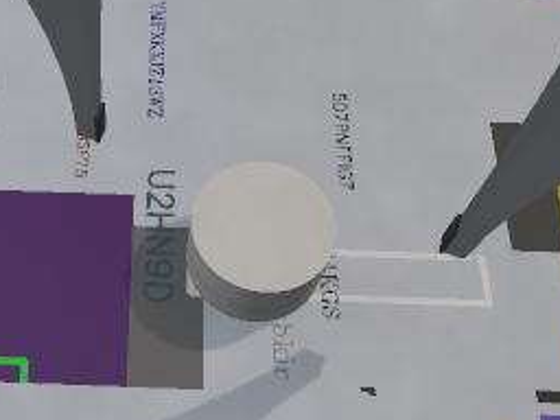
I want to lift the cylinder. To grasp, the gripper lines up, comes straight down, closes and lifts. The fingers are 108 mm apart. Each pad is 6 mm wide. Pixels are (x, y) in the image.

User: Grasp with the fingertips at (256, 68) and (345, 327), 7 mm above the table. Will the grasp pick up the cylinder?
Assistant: No.
